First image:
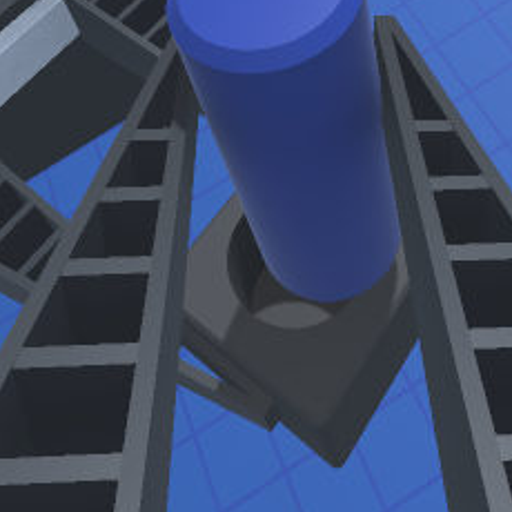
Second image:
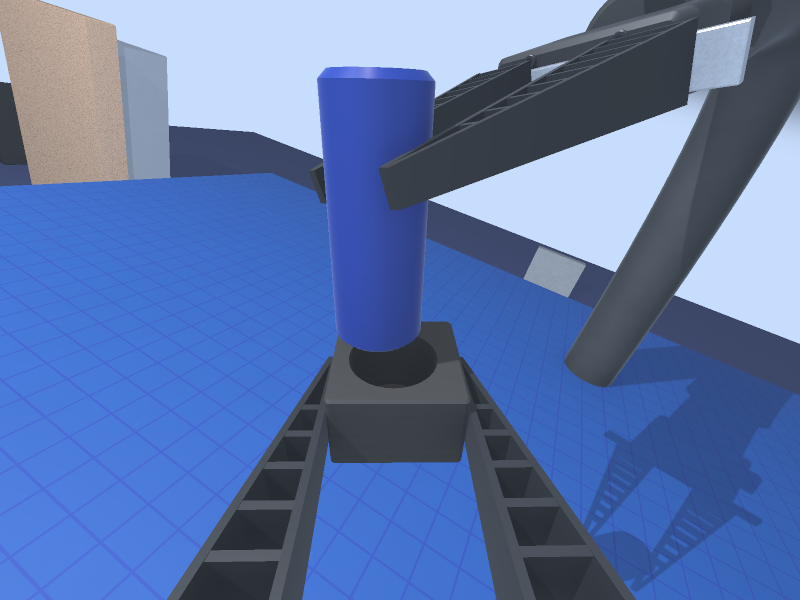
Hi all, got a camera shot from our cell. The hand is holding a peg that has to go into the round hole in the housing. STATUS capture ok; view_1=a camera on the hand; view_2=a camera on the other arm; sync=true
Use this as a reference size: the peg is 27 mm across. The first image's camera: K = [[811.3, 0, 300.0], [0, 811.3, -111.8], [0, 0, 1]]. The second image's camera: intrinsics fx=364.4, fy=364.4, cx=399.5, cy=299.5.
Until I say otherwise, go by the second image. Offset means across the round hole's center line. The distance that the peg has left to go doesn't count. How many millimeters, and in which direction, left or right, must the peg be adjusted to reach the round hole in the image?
4.7 mm, right
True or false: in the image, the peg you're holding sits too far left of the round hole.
True
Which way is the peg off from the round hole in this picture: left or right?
left
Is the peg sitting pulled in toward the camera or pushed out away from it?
Pushed out away from the camera, 5.8 mm.
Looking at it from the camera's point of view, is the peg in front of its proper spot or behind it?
behind
